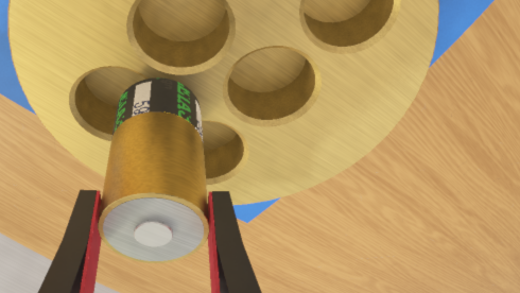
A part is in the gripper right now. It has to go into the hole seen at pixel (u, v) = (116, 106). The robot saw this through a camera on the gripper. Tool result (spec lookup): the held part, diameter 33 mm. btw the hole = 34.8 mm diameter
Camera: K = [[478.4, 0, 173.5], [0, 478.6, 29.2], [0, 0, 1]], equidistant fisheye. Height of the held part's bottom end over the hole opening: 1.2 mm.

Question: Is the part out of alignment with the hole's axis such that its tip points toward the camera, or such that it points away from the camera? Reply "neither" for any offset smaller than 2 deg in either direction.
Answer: Away

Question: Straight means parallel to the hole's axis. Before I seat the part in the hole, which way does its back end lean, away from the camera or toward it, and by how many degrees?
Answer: Toward the camera, by 3.6 degrees.
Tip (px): x=158, y=112
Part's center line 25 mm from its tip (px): x=156, y=153
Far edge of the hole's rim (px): x=112, y=138
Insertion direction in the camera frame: [0.04, -0.49, 0.87]
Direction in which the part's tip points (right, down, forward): [0.00, -0.44, 0.90]
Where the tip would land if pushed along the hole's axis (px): x=158, y=110
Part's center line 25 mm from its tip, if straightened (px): x=154, y=156
